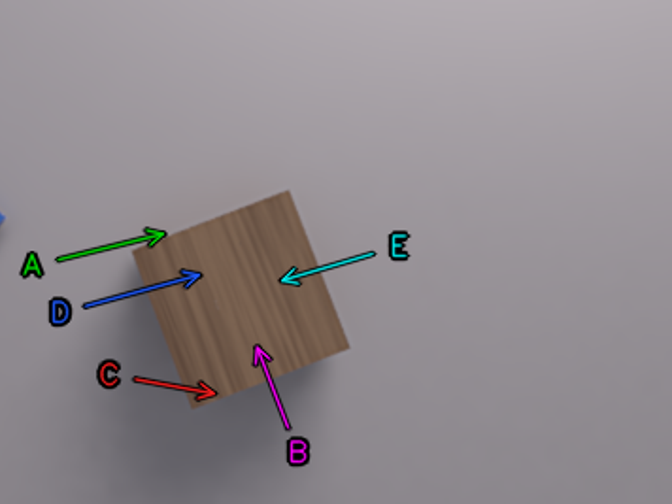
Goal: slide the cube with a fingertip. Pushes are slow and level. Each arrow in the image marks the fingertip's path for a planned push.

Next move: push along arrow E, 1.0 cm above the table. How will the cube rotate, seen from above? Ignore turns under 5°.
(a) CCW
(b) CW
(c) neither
c

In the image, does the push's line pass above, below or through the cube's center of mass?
Through it
